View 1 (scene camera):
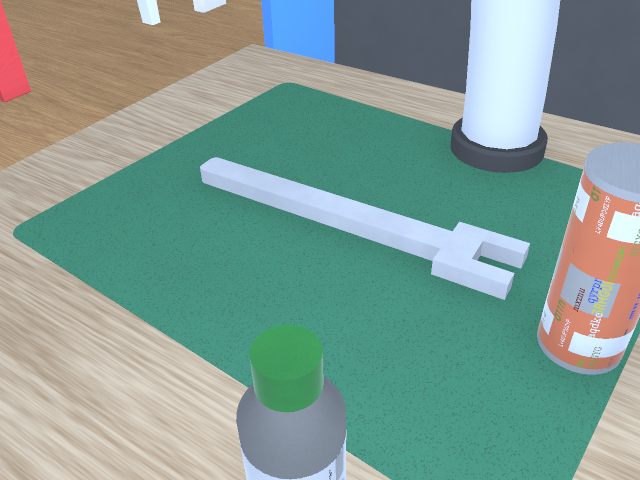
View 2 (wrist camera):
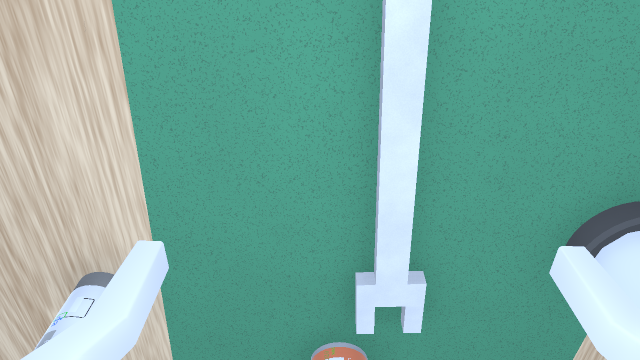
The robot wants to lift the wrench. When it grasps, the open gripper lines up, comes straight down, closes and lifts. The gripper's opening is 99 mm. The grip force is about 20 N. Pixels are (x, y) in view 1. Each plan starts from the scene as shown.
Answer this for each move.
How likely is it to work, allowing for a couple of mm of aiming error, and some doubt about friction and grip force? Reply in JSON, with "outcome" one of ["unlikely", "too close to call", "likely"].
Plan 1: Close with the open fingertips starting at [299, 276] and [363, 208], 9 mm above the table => {"outcome": "too close to call"}
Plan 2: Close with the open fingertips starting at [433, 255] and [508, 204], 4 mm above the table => {"outcome": "unlikely"}
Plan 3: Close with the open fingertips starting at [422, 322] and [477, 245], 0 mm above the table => {"outcome": "unlikely"}
